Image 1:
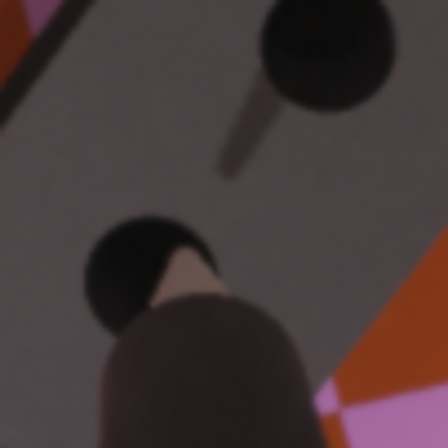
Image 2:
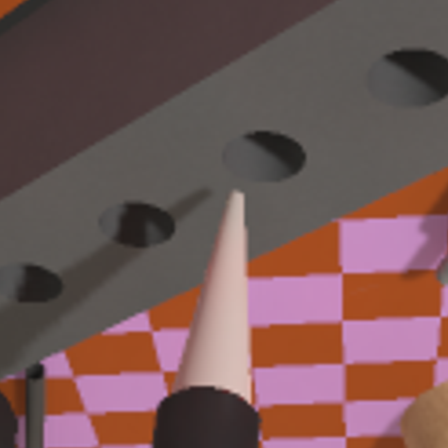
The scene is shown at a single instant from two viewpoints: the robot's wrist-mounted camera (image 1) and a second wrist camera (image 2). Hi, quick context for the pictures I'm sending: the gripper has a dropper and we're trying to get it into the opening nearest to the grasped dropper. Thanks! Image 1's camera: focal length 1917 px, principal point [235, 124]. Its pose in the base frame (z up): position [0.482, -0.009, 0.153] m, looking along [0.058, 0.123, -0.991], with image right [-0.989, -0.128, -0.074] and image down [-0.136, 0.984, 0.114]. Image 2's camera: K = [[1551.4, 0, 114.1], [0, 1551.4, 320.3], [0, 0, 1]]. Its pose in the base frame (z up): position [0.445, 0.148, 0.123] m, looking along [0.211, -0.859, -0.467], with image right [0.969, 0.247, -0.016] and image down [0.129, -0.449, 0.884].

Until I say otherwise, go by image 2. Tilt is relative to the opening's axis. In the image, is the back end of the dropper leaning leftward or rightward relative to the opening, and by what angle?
Leftward, 3°

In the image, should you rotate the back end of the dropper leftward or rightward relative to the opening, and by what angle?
Rightward, 3°
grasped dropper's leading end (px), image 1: [185, 260]
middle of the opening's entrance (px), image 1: [151, 282]
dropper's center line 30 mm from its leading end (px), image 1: [206, 411]
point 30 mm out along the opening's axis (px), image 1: [125, 430]
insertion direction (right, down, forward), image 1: [0.00, -0.17, 0.99]
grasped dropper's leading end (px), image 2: [236, 196]
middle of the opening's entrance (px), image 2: [263, 157]
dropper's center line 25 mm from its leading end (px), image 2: [211, 397]
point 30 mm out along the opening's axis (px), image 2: [253, 403]
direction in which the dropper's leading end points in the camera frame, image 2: [0.14, -0.84, 0.53]
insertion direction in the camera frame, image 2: [0.08, -0.85, 0.52]
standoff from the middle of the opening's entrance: 3.8 mm
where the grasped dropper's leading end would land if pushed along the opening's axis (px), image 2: [237, 167]
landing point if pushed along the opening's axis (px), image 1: [187, 246]

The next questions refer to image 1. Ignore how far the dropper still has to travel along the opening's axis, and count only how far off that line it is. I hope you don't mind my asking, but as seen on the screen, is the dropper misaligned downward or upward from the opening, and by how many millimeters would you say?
Upward, 2.4 mm

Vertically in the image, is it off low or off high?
High
